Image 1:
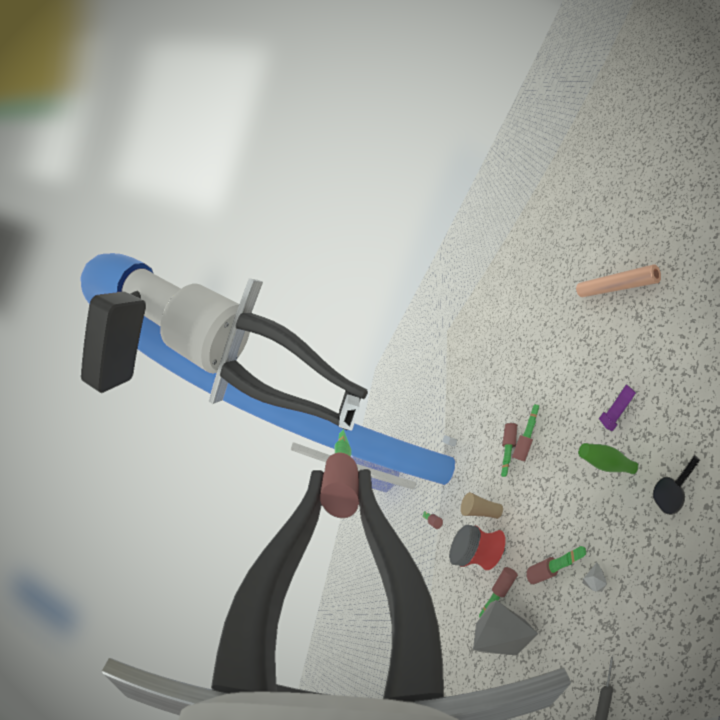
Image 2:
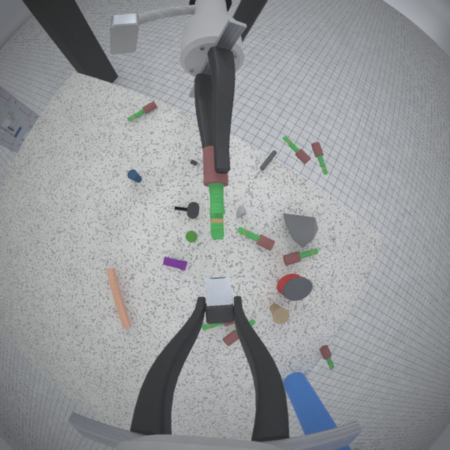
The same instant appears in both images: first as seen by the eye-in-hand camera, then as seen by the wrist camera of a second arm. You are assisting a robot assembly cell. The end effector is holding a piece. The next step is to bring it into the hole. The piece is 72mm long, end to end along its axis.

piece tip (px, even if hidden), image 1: [344, 436]
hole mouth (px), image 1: [349, 417]
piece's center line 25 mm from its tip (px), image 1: [342, 454]
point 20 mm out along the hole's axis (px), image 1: [348, 428]
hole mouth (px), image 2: [217, 278]
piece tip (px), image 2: [218, 239]
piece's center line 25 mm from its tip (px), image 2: [217, 206]
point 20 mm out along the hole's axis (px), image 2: [216, 252]
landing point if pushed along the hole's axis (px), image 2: [220, 278]
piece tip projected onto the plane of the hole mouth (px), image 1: [345, 419]
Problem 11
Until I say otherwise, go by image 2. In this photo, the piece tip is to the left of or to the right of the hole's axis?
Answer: right
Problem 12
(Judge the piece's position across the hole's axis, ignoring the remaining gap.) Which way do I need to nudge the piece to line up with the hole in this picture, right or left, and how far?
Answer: Left, 2.5 mm
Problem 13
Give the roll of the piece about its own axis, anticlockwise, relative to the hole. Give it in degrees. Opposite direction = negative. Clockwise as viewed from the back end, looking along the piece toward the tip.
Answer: 36
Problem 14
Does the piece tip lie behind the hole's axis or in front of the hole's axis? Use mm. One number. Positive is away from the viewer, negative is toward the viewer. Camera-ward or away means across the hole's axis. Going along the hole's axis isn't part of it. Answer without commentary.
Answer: -2.2
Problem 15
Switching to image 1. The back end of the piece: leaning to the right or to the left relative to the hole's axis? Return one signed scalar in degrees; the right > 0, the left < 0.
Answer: 0
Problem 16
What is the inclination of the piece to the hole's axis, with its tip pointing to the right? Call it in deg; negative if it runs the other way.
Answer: 0
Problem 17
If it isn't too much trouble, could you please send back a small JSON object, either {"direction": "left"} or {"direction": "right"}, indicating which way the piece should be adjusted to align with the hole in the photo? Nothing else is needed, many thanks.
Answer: {"direction": "right"}
